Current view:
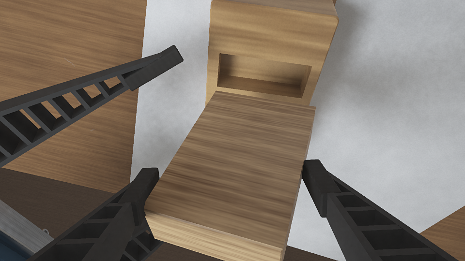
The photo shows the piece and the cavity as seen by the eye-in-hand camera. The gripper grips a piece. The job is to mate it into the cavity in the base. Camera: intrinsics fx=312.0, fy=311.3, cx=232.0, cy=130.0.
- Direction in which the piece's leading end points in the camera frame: [0.32, -0.65, 0.68]
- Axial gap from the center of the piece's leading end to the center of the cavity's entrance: 29.8 mm
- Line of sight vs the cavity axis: 34°
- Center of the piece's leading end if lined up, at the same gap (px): (261, 113)
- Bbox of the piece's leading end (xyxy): [217, 90, 315, 137]
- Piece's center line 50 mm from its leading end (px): (227, 202)
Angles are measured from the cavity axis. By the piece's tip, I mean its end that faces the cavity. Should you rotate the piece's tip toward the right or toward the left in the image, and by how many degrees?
Toward the left, 14°
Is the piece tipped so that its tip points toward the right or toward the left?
Its tip points toward the right.
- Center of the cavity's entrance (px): (262, 76)
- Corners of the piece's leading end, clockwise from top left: (217, 90), (315, 106), (310, 137), (220, 120)
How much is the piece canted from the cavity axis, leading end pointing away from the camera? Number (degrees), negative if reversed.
1
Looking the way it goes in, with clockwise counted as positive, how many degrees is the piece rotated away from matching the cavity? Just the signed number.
-9
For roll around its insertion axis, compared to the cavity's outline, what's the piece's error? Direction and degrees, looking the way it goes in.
Counterclockwise 9°
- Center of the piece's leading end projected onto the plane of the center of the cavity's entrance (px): (264, 77)
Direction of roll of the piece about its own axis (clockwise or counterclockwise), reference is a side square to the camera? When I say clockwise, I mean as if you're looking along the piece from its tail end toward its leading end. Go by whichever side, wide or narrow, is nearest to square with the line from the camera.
Counterclockwise
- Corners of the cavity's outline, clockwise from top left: (219, 53), (312, 66), (301, 98), (216, 86)
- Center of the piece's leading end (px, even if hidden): (263, 114)
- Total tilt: 14°
